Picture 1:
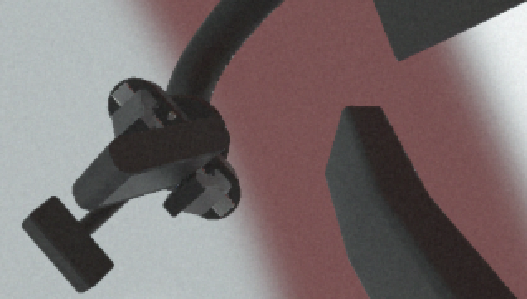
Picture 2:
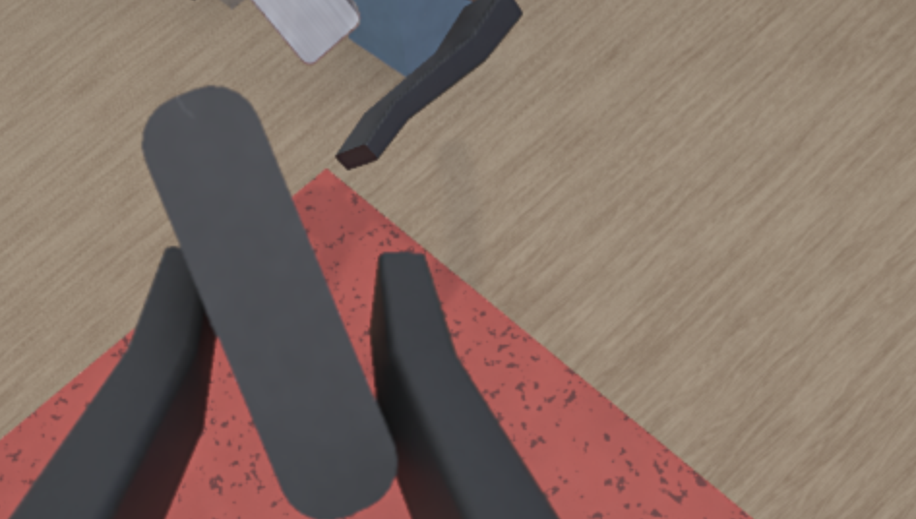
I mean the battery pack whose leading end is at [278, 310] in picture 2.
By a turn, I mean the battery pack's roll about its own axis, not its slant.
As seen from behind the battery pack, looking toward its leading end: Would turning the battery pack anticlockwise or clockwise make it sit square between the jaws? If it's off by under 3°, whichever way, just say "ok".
Clockwise
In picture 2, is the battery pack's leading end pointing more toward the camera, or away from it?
Away
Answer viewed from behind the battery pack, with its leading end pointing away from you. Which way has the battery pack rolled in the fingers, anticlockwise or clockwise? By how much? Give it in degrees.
23.7° anticlockwise
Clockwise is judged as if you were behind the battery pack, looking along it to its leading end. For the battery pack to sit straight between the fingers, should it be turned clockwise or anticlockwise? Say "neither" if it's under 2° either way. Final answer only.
Clockwise
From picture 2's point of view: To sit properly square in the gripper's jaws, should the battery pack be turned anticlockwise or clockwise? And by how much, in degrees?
23.7° clockwise
